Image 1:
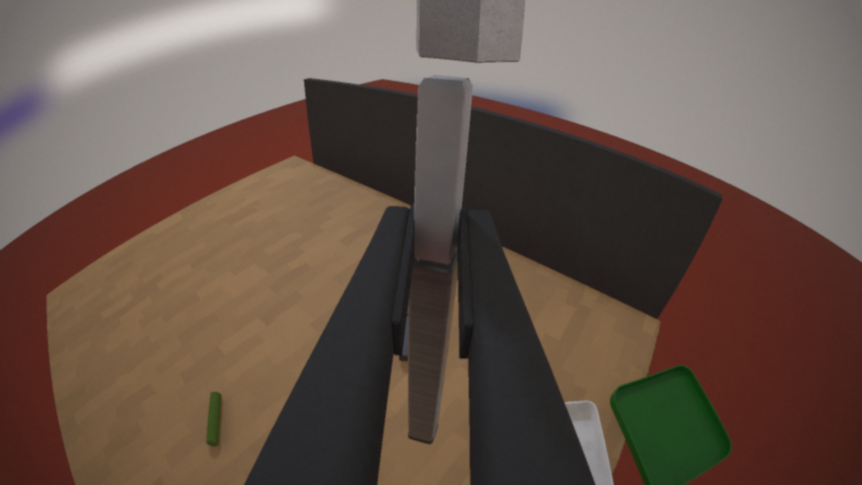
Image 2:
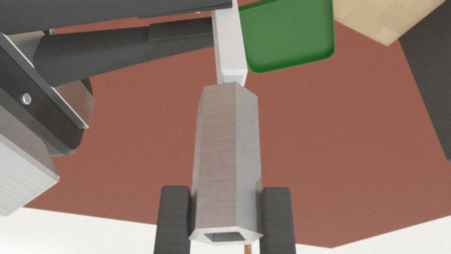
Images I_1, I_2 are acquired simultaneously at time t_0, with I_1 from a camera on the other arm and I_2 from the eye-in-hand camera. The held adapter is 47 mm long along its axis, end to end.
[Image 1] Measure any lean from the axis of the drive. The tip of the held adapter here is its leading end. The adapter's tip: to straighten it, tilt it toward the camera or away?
Toward, by 5°.
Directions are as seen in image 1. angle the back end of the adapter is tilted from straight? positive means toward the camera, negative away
+5°
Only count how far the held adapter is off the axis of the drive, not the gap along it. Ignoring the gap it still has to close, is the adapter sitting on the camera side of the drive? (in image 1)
Yes
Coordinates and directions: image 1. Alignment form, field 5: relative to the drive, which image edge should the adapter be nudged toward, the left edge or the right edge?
Left edge
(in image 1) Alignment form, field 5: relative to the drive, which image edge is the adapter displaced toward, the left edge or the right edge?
Right edge
